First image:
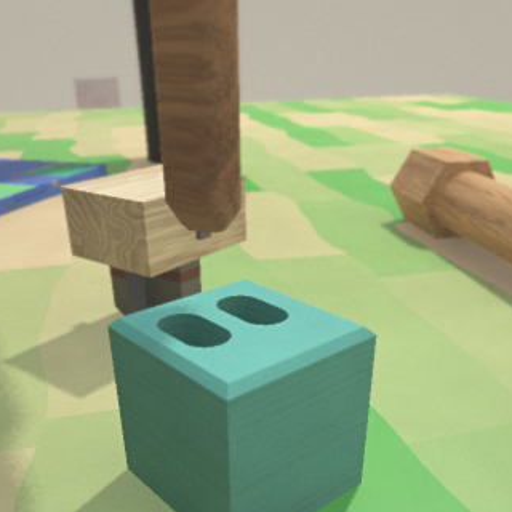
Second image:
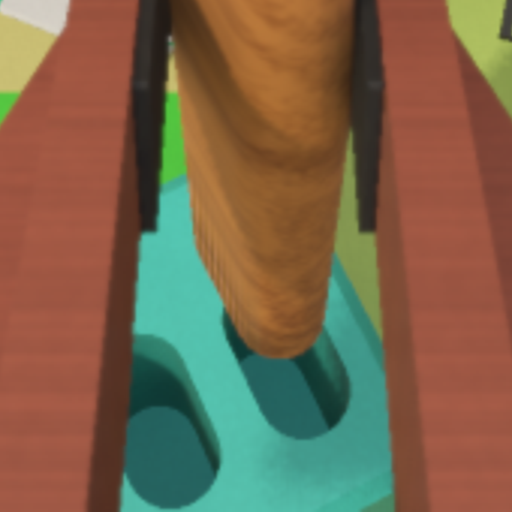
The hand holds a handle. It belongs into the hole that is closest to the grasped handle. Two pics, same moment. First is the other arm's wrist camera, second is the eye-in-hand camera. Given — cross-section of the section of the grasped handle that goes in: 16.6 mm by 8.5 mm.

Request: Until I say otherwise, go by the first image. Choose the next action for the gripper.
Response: Twist the handle 2.2° clockwise, as seen from its tail end. Move the handle 3.0 mm left and 0.7 mm to the far side. Then slide it straight in.

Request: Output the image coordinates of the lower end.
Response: (203, 226)

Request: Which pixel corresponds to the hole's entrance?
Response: (193, 329)

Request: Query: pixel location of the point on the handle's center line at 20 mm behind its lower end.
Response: (197, 105)

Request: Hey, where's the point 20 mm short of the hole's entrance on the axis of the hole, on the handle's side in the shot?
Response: (187, 229)

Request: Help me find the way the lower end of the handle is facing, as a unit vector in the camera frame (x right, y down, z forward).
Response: [0.02, 0.87, 0.50]

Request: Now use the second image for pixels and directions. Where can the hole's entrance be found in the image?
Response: (285, 352)

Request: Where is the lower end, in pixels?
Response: (258, 285)

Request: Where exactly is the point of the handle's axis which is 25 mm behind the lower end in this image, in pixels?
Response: (258, 198)

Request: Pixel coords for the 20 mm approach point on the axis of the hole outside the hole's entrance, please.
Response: (288, 300)

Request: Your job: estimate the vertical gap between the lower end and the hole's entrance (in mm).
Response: 20.7 mm

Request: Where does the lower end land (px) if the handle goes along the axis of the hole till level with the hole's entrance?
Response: (258, 341)

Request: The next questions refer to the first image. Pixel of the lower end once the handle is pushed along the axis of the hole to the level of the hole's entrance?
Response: (208, 330)

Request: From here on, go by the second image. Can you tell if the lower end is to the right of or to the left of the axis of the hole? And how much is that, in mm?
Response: left, 2.9 mm

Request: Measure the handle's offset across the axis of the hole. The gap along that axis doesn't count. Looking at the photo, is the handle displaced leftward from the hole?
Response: Yes

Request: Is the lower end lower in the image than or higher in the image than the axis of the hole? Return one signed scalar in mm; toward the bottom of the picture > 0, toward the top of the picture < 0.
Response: -1.2

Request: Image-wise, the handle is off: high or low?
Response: High
